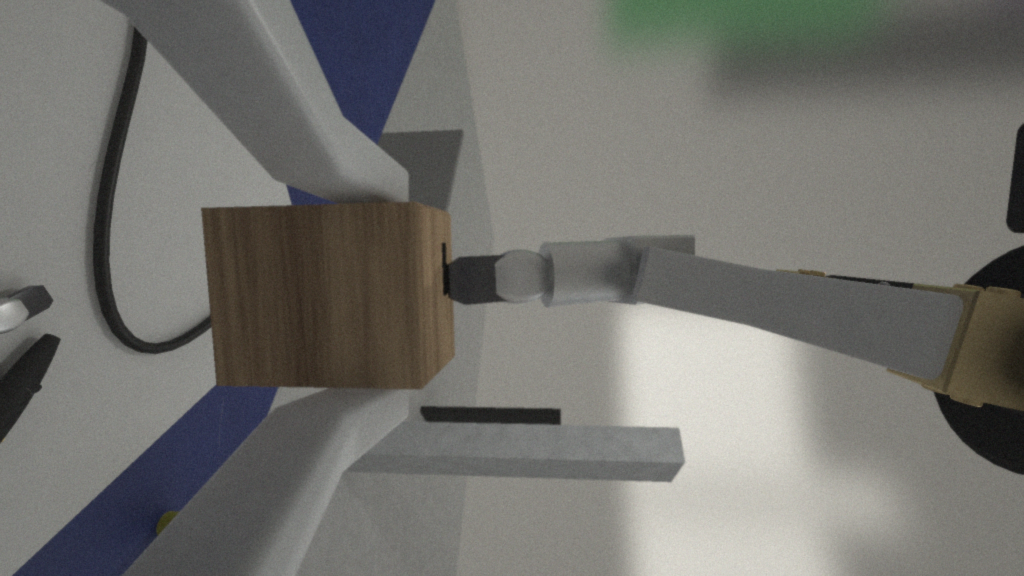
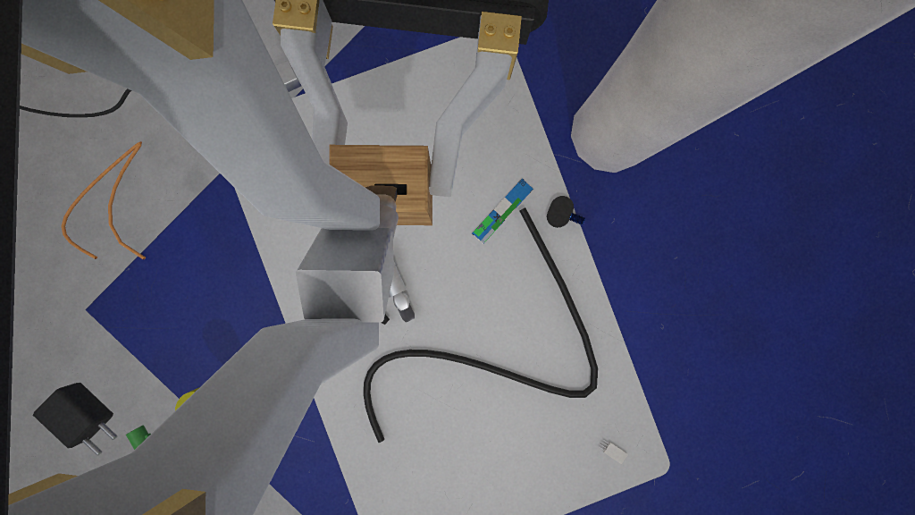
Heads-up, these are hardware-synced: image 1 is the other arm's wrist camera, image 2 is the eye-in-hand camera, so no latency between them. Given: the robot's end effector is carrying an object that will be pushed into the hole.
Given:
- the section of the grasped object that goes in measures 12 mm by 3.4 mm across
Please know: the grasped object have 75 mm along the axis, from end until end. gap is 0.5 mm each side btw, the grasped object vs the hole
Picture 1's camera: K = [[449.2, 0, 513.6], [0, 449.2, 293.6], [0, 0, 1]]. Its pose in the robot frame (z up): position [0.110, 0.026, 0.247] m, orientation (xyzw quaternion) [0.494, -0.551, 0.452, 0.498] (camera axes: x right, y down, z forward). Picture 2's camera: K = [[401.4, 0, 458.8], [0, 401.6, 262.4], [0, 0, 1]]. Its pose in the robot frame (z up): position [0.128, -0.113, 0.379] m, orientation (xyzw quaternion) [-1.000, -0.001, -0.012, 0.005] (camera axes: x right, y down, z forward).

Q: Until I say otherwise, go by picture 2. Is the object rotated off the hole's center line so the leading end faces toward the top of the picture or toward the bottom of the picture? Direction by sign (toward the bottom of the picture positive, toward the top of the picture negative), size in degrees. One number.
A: -31

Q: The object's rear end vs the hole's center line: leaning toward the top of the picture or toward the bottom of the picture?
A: Down

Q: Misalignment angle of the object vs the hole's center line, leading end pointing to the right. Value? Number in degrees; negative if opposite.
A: -1

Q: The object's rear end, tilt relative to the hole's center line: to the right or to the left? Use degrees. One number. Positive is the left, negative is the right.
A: -1

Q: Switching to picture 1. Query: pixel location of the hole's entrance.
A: (444, 269)

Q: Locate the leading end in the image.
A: (448, 281)

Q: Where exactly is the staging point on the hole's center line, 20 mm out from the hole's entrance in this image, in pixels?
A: (525, 268)

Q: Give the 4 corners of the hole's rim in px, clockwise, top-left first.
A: (441, 242), (446, 242), (447, 294), (443, 296)

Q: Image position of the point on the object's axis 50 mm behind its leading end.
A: (613, 270)

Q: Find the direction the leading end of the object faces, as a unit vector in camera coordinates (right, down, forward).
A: [-0.90, 0.08, -0.42]

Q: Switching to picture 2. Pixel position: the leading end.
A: (382, 188)

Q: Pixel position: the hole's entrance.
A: (390, 189)

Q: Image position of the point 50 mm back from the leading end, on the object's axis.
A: (360, 247)

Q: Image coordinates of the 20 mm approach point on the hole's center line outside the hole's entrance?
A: (382, 177)

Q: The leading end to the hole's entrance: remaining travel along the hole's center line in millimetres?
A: 0.9 mm

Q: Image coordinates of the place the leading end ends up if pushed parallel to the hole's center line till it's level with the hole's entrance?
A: (382, 188)

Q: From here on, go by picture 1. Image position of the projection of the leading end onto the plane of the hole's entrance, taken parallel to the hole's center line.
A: (444, 281)
